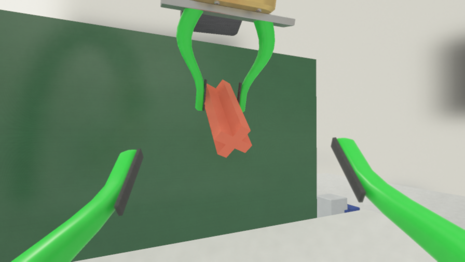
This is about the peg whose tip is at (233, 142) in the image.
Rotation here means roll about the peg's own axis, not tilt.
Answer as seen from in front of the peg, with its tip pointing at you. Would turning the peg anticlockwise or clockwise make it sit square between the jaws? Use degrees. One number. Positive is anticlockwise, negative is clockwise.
+26
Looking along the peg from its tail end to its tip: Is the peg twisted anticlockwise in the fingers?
yes
